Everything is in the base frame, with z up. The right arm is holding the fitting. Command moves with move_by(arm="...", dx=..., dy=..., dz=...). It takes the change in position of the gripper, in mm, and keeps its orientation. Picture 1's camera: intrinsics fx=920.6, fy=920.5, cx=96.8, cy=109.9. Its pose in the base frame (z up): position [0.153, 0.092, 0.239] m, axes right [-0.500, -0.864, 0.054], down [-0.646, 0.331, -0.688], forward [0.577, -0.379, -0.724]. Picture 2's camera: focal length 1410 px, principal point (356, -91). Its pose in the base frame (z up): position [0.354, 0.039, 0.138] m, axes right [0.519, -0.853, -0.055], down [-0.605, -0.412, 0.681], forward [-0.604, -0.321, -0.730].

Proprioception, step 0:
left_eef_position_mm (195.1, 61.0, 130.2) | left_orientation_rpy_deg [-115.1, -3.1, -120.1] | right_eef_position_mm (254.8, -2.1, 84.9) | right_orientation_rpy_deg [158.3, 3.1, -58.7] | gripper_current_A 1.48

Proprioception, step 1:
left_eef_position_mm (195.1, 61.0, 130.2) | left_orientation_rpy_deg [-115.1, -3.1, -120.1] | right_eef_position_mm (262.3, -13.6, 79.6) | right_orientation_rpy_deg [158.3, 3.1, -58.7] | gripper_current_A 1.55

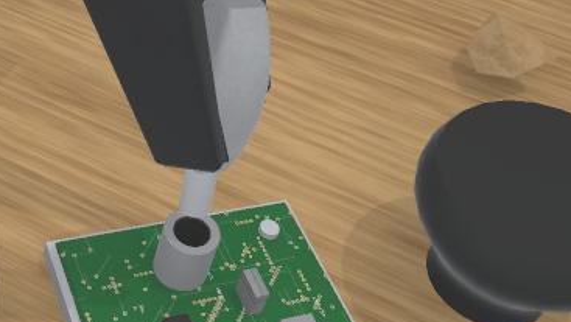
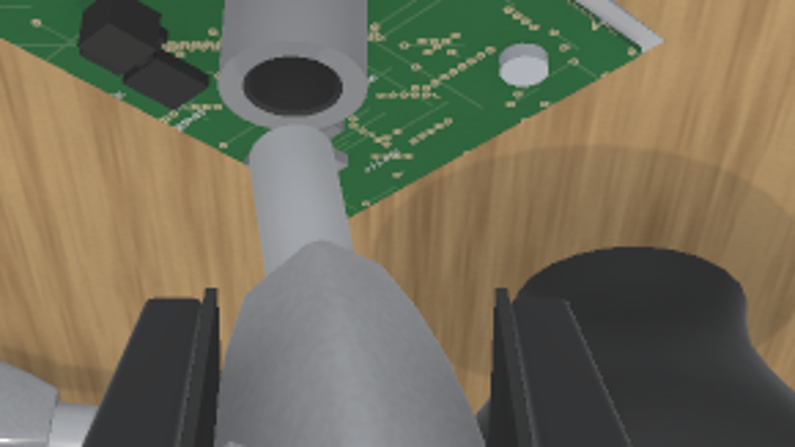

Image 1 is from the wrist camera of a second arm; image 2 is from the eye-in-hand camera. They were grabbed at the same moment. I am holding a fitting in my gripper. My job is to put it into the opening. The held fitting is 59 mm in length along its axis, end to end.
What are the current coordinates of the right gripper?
(262.3, -13.6, 79.6)
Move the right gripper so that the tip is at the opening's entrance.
move_by(arm="right", dx=-1.1, dy=0.0, dz=-8.6)
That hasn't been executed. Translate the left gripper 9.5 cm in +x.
move_by(arm="left", dx=95.0, dy=0.0, dz=0.0)
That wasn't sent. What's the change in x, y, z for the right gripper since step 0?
(7.5, -11.5, -5.3)
